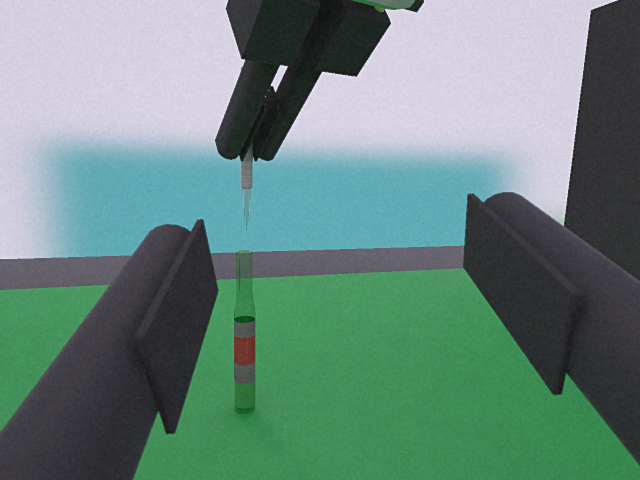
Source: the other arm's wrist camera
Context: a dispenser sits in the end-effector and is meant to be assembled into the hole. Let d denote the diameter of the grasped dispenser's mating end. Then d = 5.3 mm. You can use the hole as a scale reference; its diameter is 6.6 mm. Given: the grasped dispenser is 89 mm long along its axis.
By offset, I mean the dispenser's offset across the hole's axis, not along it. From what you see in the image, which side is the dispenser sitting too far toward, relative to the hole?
The right
